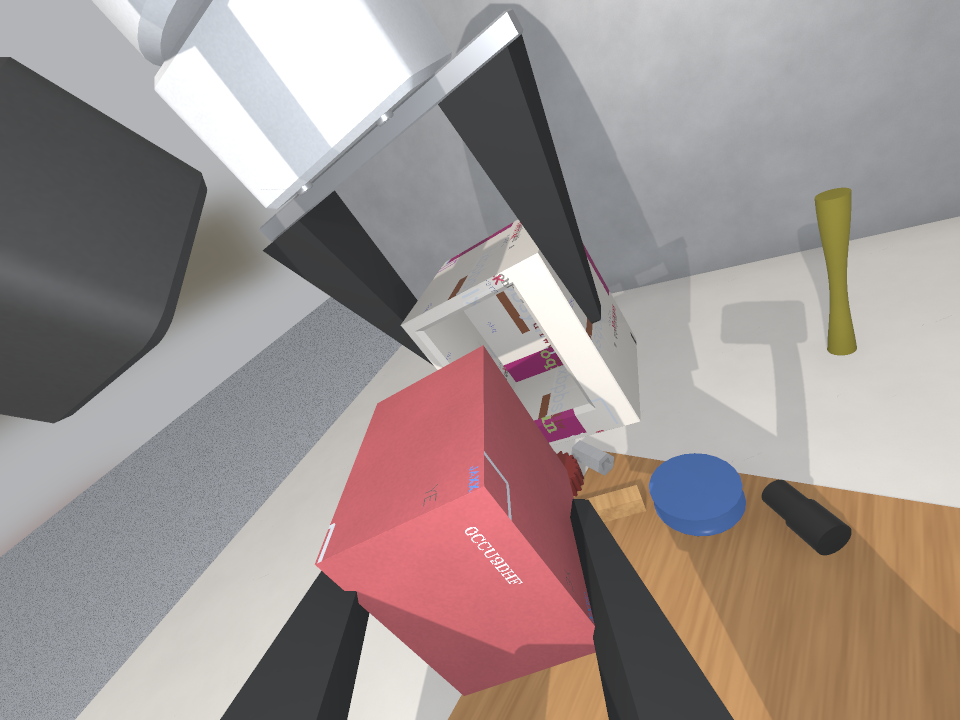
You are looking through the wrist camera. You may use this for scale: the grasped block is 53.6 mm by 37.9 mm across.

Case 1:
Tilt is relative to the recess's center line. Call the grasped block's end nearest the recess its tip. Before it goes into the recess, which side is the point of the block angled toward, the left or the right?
It's angled toward the left.
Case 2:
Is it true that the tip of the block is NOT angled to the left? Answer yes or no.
no
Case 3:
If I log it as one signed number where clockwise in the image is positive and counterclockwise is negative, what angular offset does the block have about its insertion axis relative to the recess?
2°
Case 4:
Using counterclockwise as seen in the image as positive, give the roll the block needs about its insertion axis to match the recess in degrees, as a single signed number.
2
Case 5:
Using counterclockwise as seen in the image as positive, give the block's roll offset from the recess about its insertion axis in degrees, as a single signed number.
-2
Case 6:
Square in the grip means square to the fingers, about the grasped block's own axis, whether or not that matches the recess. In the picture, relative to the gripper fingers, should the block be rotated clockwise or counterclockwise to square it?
It should be rotated clockwise.
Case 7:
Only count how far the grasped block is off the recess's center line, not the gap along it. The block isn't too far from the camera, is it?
Yes, it is.
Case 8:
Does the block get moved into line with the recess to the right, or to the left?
right
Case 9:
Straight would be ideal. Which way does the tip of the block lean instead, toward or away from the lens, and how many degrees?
Away from the lens, 14°
